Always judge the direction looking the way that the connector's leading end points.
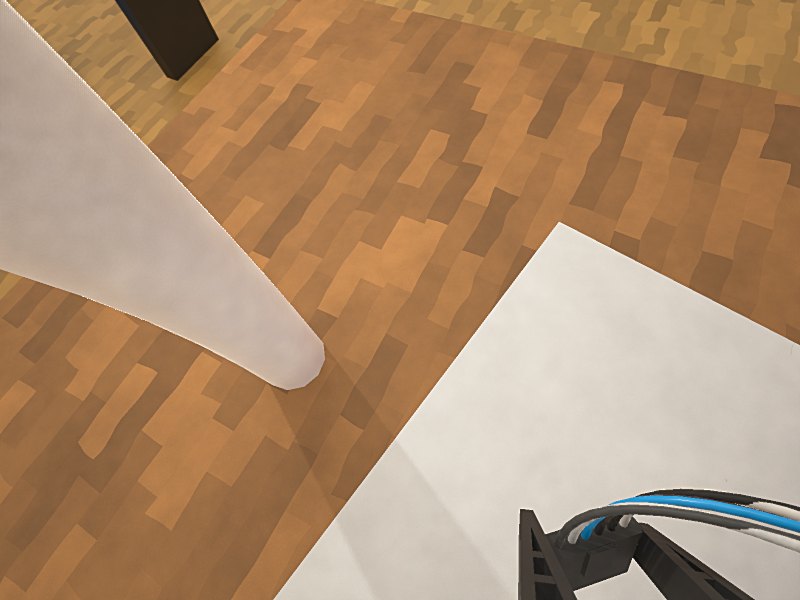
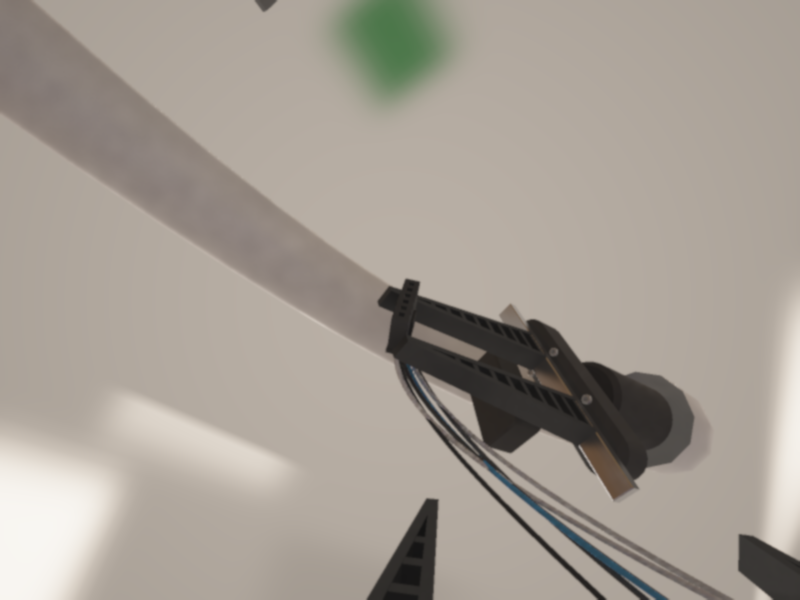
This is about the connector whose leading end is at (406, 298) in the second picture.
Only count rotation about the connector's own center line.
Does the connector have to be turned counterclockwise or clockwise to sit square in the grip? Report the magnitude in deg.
25° clockwise

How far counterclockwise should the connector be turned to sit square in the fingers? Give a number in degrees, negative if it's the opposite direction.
-25
